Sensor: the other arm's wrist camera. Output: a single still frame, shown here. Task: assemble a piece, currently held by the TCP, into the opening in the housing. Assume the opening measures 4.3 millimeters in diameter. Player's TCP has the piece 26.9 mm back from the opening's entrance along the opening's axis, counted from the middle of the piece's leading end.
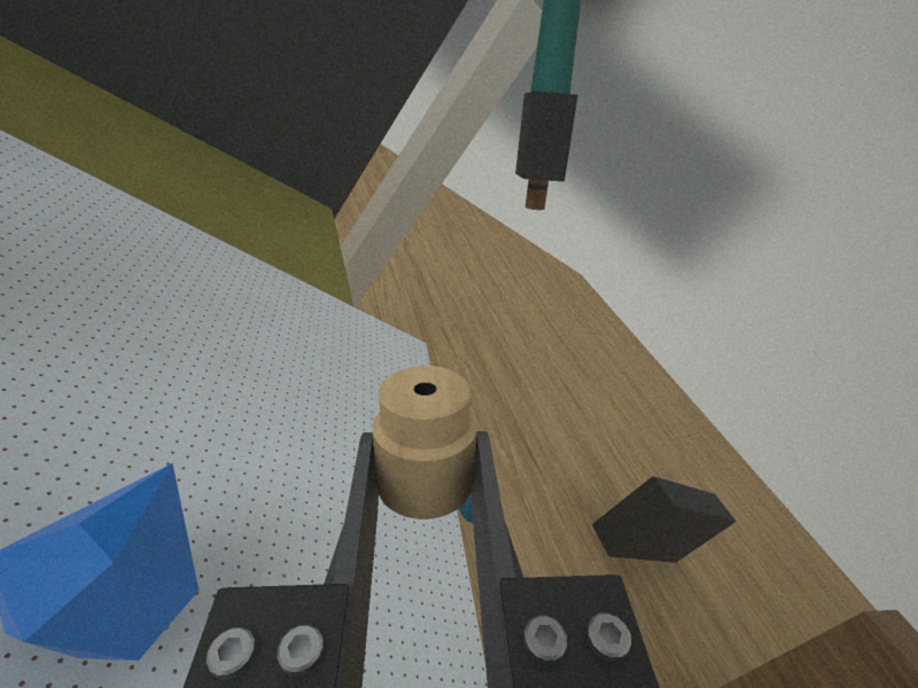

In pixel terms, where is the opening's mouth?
(425, 388)

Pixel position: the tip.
(534, 208)

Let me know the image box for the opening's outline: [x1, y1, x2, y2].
[413, 382, 436, 395]

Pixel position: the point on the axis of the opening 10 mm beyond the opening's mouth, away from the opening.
(425, 340)

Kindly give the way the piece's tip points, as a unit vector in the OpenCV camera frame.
[-0.07, 0.90, 0.42]

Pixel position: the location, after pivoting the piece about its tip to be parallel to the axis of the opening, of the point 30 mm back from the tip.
(554, 31)

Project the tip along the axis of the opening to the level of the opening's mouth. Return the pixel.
(521, 327)

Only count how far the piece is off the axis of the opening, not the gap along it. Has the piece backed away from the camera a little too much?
Yes

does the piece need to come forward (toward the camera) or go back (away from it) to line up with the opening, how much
forward, 27.0 mm

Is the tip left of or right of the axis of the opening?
Right

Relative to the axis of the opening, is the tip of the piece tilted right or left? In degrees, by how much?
Left, 2°

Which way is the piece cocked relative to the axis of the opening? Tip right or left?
Left

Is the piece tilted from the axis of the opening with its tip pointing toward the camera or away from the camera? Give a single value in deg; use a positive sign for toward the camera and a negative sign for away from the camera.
+4

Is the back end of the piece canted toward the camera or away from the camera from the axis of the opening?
Away
